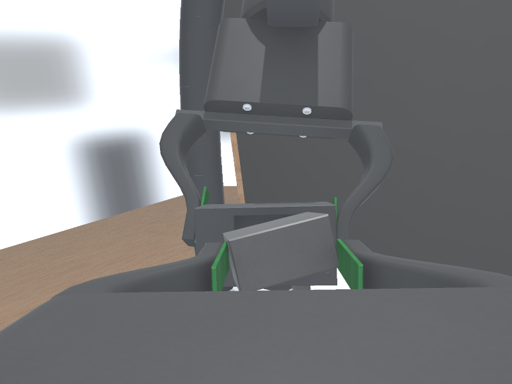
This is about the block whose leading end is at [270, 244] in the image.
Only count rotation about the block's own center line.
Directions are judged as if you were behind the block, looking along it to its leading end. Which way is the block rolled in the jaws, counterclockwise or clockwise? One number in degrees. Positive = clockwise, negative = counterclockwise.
-12.0
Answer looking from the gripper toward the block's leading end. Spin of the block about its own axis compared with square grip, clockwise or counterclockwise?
counterclockwise
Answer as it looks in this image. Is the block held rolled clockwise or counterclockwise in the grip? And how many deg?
12.0° counterclockwise
